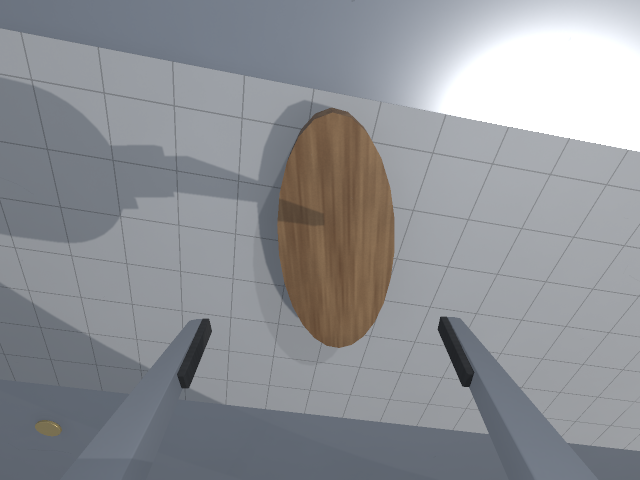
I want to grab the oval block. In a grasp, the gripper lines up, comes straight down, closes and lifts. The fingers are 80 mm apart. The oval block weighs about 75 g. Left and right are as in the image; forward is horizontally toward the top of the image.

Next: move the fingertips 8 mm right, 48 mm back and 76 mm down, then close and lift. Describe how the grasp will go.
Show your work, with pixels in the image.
Open fingertips: (272, 295) and (400, 294)
Their height above the table: 6 mm
Way in: clear.
The fingers overlap it by 12 mm from their tips.
Width at the pads: 53 mm
Once gripped, the pads press on it about 15° from head-on.
Weight: about 75 g
Center of mass: (335, 245), 38 mm horizontally from the middle of where it's gripped
The pads can hold that.
Answer: It's held firmly, and lifts cleanly.
